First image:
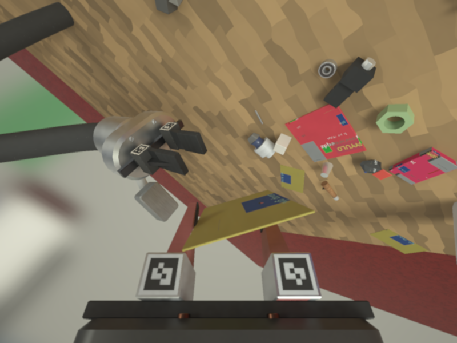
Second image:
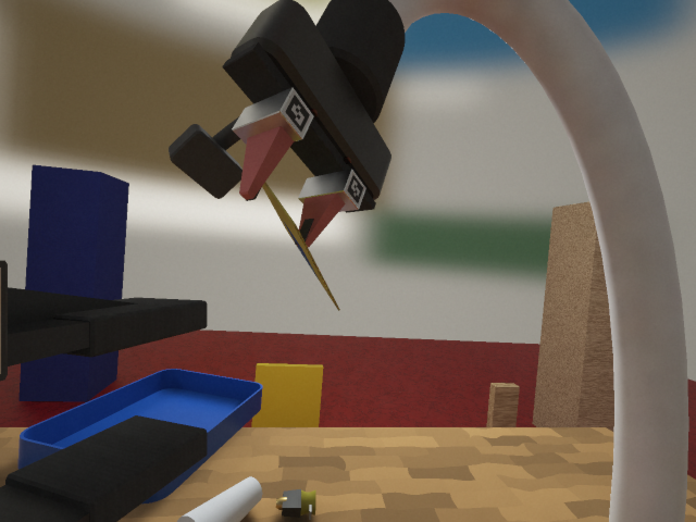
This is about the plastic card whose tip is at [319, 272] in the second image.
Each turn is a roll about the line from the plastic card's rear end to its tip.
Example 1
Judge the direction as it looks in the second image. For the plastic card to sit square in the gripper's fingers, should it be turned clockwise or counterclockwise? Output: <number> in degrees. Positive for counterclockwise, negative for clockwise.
16
